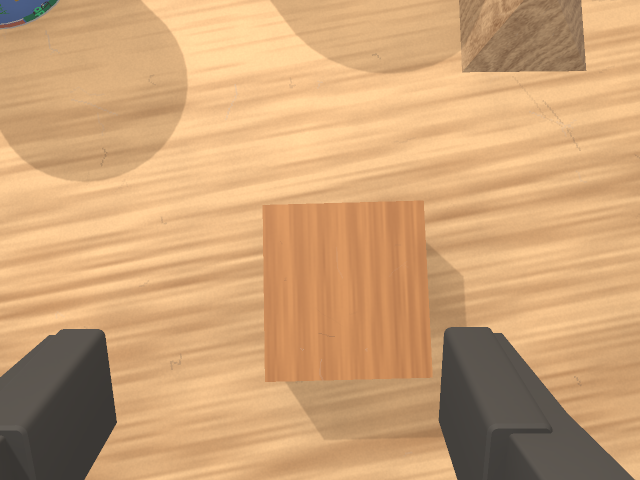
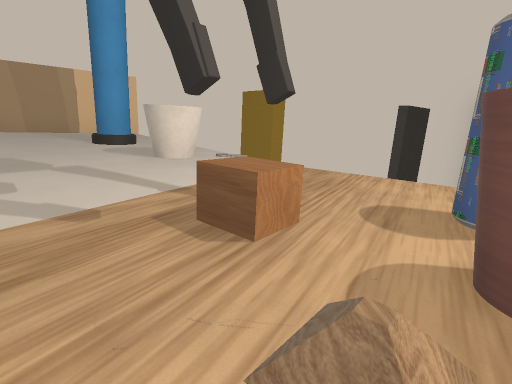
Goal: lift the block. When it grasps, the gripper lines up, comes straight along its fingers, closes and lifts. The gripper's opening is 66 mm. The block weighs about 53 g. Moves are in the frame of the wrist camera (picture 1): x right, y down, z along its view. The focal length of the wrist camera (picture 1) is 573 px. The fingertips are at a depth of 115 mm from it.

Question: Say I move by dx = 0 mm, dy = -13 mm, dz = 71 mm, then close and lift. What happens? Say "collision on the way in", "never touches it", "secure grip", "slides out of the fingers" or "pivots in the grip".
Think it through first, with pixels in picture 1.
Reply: Open fingertips: (192, 286) and (395, 284)
Their height above the table: 13 mm
Way in: a finger hits the block at (432, 365).
Answer: collision on the way in
